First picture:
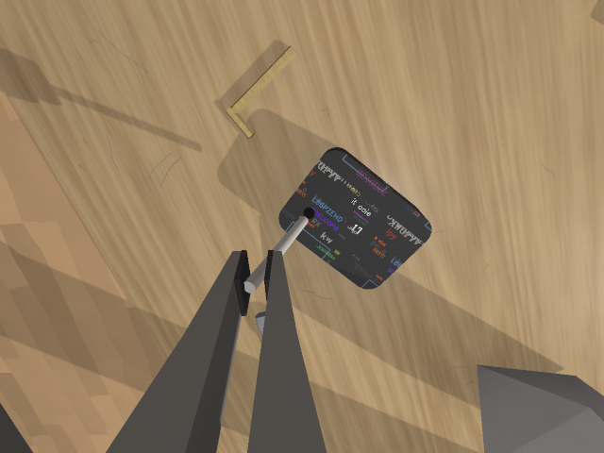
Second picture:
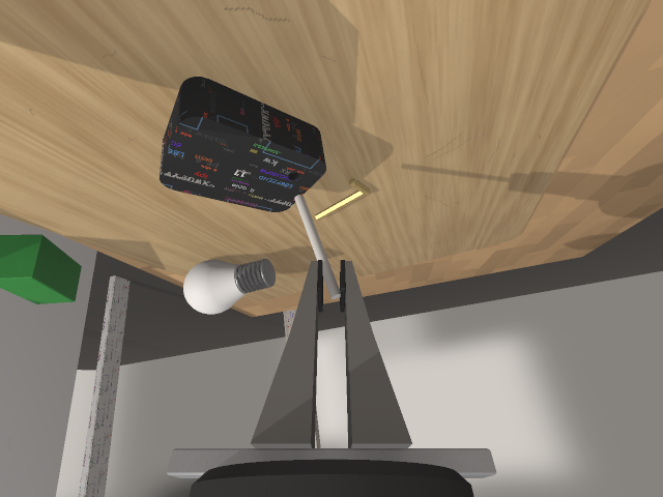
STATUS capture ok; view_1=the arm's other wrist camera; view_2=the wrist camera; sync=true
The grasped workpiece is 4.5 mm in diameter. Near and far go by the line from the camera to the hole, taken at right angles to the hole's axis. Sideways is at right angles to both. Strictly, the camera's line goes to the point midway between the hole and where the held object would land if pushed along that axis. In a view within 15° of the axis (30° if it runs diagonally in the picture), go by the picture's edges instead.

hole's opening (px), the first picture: (308, 213)
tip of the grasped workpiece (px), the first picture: (303, 220)
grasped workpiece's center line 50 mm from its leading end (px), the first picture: (255, 279)
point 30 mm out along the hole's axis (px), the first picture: (300, 233)
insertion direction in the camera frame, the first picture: [0.14, -0.33, 0.93]
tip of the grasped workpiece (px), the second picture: (299, 197)
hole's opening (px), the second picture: (294, 176)
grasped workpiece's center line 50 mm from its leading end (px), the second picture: (333, 287)
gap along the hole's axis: 13 mm
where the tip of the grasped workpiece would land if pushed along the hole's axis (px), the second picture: (296, 176)
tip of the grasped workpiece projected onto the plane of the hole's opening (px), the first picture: (306, 212)
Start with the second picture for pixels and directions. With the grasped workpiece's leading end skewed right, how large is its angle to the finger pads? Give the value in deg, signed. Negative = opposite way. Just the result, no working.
-19
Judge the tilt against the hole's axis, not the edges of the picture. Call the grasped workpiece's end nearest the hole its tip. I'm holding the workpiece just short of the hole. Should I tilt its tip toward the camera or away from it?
Toward the camera.
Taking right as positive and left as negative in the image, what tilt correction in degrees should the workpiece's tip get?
11°
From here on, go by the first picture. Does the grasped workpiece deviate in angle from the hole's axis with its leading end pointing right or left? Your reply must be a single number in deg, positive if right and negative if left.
8
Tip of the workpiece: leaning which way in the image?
Right
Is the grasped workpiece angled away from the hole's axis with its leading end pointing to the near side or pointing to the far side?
near side
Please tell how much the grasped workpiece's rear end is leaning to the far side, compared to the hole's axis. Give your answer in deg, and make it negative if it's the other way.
10
